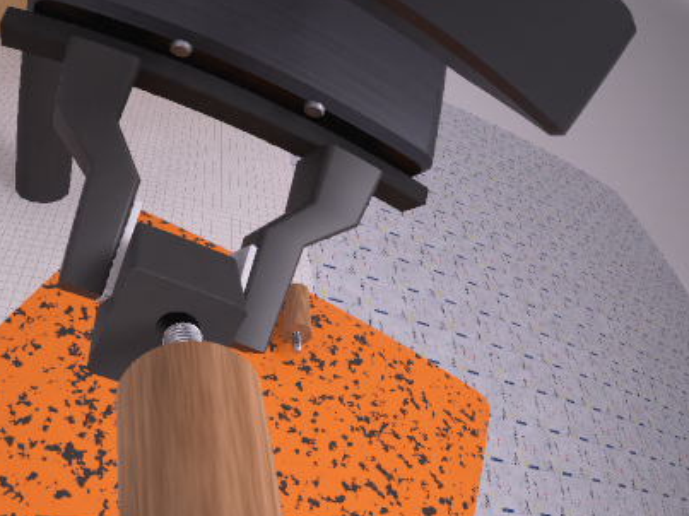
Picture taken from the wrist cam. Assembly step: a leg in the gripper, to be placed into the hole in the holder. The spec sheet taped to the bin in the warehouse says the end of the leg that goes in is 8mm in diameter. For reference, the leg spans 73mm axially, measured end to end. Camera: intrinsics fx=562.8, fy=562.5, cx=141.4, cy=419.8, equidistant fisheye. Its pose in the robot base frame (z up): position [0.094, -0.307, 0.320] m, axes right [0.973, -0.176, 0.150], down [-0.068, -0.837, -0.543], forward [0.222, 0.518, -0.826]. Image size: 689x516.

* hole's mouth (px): (177, 330)
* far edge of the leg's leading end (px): (182, 354)
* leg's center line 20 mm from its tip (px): (189, 404)
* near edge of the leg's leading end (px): (181, 321)
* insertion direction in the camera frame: [0.03, -0.70, 0.71]
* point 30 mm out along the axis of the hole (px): (179, 438)
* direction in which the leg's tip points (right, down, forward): [0.00, -0.67, 0.74]
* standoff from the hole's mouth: 3.3 mm
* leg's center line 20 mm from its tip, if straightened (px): (184, 407)
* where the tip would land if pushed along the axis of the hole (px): (182, 328)
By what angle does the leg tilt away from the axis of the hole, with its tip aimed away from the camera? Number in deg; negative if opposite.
2.1
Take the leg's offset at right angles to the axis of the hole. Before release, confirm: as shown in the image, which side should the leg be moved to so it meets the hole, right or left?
Left
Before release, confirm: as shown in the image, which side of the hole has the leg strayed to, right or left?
Right
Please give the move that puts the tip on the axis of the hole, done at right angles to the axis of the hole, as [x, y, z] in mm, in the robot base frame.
[-0.8, 0.1, -0.7]
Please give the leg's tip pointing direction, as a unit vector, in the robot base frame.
[0.21, 0.95, -0.25]
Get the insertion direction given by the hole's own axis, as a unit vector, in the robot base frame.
[0.24, 0.95, -0.20]
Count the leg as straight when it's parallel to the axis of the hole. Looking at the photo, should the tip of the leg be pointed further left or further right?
It should be pointed further right.
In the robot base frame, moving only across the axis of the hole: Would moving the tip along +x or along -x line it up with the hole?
-x
